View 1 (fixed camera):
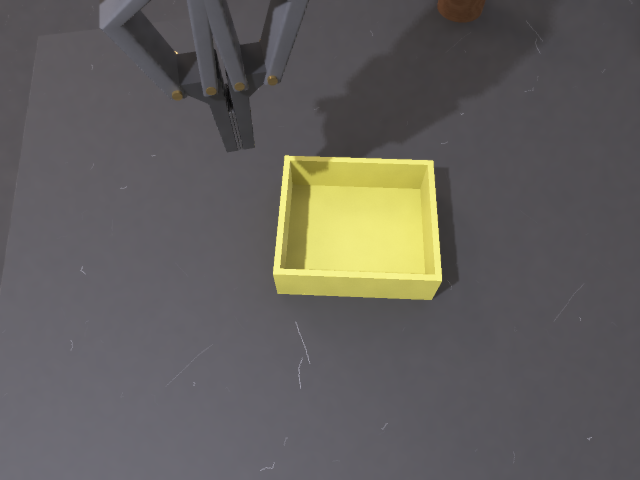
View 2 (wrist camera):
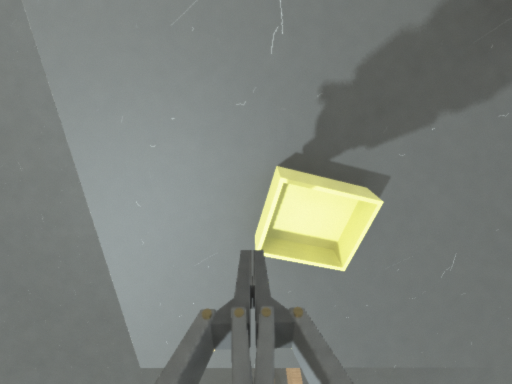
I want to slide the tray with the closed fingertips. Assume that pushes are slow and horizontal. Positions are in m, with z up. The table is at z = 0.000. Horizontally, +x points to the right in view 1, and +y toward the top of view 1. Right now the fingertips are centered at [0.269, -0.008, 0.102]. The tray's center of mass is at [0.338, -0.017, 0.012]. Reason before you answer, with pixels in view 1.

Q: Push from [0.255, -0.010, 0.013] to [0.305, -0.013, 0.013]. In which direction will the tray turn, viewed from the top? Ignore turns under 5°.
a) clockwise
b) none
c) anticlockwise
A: Center of mass: [356, 229]
Path: [238, 220] to [309, 224]
Looking along the push, its line passes 0.001 m left of the center of mass.
That leaves almost no lever to turn it.
Answer: b
